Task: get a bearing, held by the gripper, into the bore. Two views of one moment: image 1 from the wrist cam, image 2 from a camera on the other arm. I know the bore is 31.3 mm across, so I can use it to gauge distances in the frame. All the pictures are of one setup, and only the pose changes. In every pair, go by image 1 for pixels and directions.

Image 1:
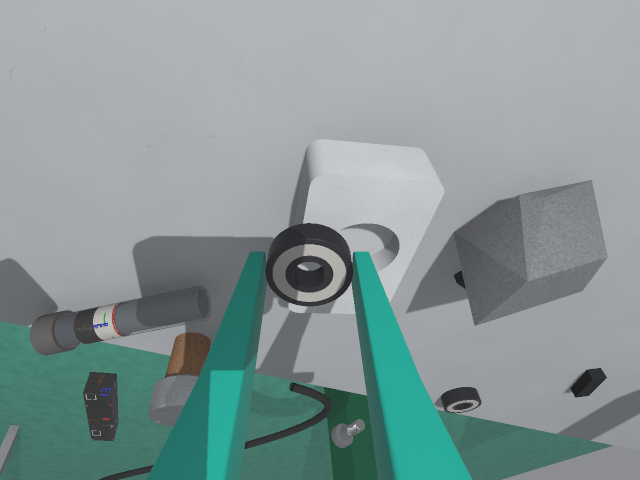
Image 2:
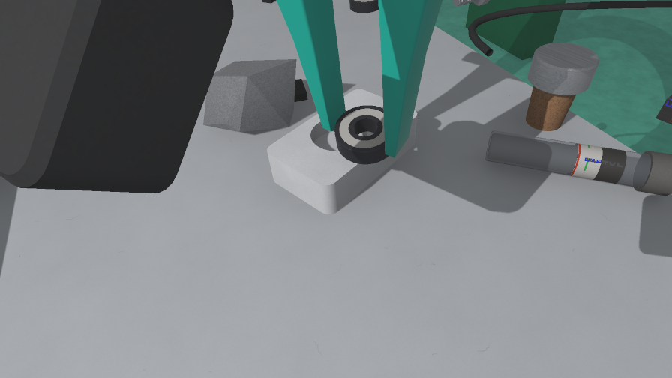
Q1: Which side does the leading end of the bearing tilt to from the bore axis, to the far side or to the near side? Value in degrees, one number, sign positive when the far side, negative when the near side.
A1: 12

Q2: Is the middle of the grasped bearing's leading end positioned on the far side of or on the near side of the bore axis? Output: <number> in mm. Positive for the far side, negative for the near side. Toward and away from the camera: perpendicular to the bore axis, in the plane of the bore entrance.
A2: -8.2
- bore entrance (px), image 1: x=360, y=252

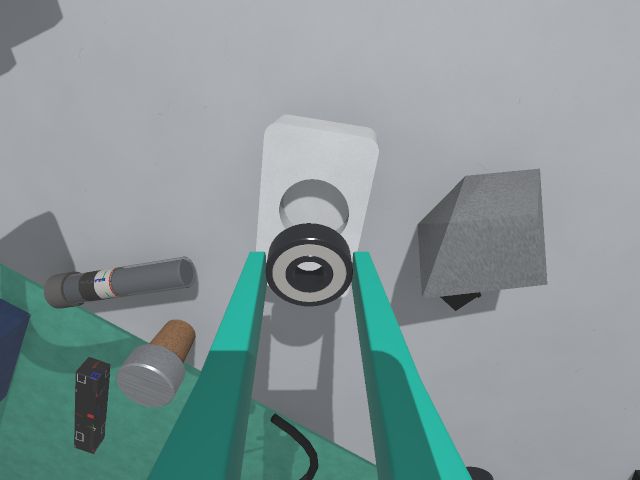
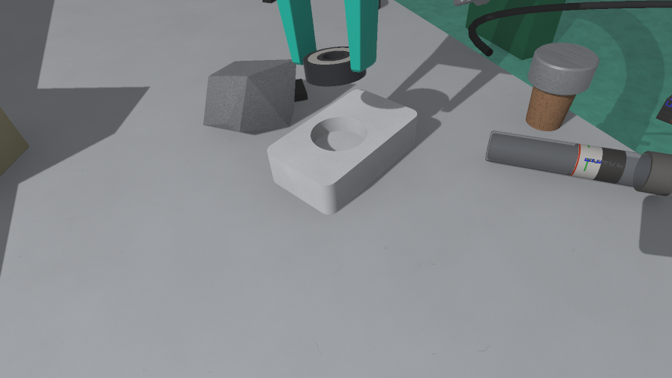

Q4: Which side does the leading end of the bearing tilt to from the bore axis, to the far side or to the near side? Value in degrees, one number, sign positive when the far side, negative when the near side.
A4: -4

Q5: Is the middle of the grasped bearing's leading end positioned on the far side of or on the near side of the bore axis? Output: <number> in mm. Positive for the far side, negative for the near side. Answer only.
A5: 3.6
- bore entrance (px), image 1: x=313, y=213

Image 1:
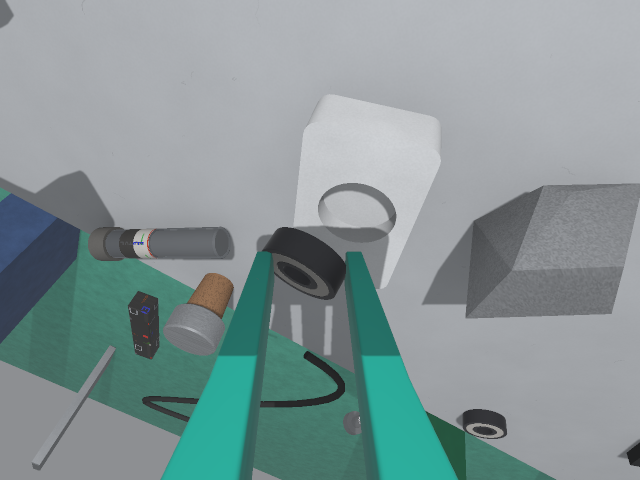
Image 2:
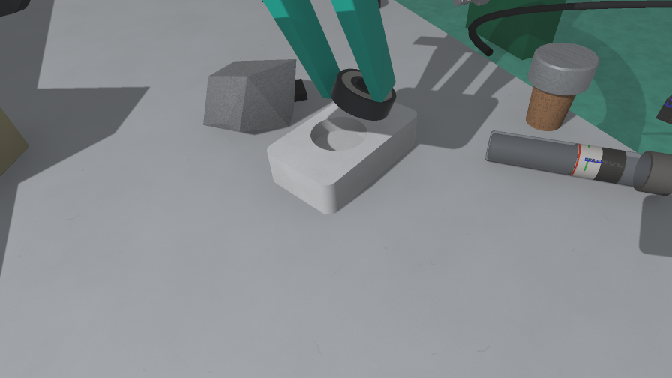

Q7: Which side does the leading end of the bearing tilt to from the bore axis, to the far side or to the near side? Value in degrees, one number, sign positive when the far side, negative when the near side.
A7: -17

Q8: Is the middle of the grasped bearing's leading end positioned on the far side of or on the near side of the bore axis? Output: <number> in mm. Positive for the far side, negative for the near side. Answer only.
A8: 4.2
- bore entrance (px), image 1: x=356, y=214

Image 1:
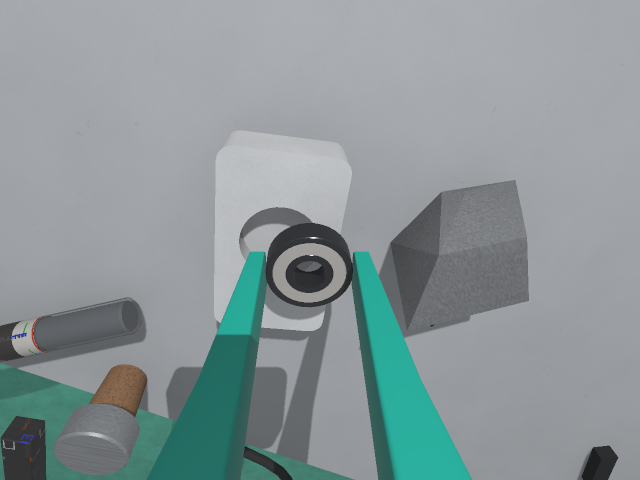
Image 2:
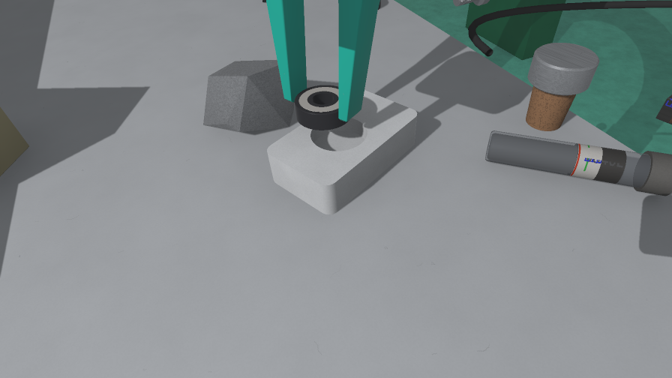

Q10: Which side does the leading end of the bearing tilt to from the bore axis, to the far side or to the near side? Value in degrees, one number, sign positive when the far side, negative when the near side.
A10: -2

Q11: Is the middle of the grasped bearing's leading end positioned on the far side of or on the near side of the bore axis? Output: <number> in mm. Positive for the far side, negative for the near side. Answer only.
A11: 2.1
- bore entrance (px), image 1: x=279, y=244

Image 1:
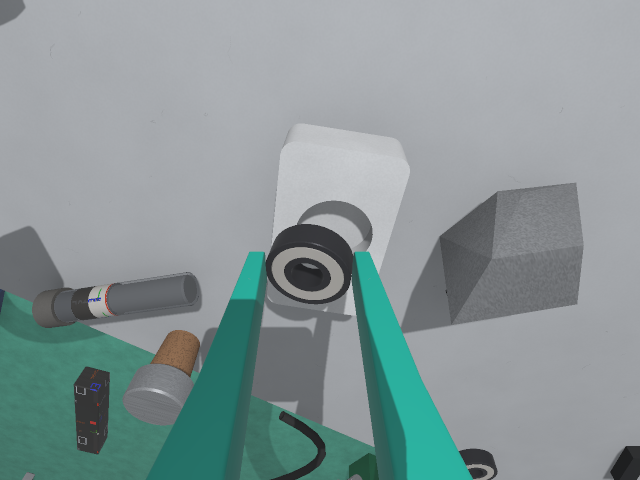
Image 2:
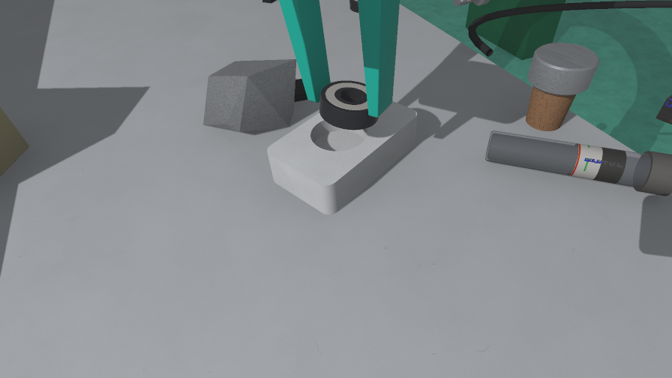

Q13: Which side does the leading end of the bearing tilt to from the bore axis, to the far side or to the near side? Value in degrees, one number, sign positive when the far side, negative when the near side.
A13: -6
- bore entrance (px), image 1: x=333, y=234

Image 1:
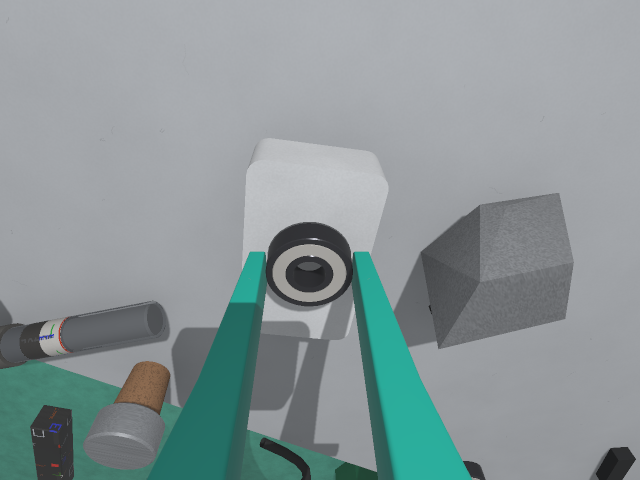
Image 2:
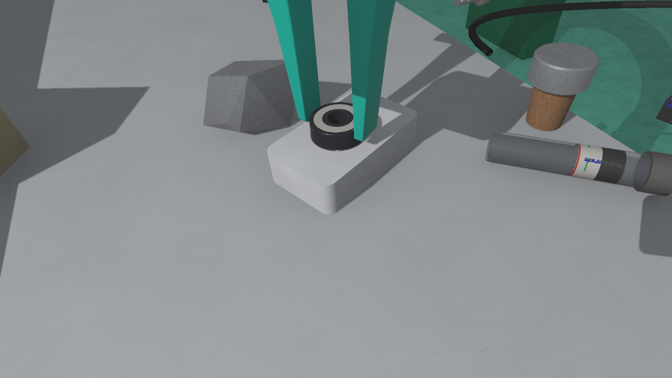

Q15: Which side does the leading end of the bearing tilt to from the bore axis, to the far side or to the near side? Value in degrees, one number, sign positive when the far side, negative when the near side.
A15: 0

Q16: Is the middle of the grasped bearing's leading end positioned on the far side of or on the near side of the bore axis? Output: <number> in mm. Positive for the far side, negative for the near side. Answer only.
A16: 0.0
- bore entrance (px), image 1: x=309, y=257
